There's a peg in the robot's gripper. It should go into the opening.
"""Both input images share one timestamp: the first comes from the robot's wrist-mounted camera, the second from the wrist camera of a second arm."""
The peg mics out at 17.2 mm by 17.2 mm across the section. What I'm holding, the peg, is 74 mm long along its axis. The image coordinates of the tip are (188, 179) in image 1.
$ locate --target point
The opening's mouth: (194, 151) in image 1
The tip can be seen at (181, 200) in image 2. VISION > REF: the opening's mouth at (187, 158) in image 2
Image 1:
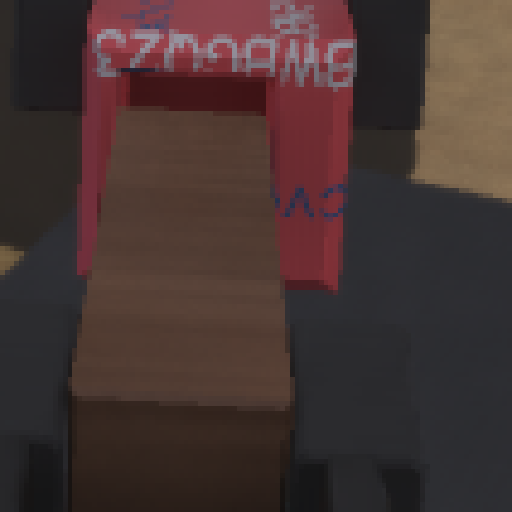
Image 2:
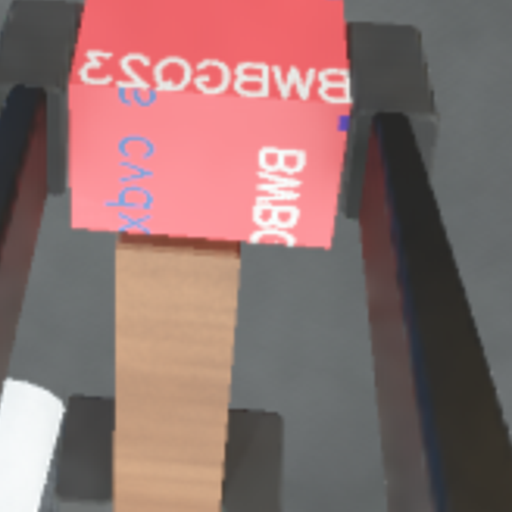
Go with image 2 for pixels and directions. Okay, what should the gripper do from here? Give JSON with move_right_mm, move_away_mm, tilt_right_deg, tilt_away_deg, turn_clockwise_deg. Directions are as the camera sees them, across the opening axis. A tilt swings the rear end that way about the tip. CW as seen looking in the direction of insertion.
{"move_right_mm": 0.5, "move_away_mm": -0.4, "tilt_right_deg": 0, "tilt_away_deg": 1, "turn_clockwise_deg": 0}
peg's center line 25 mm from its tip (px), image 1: (185, 260)
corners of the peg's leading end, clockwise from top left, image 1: (123, 110), (261, 118), (253, 247), (118, 239)
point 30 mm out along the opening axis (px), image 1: (189, 244)
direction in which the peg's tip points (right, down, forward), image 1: [0.06, -0.23, 0.97]
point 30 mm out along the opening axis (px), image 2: (180, 297)
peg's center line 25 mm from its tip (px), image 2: (177, 312)
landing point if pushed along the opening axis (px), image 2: (184, 156)
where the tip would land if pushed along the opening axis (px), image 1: (190, 154)
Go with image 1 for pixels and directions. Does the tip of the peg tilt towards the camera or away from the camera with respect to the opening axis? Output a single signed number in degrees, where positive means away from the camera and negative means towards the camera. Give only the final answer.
0.5
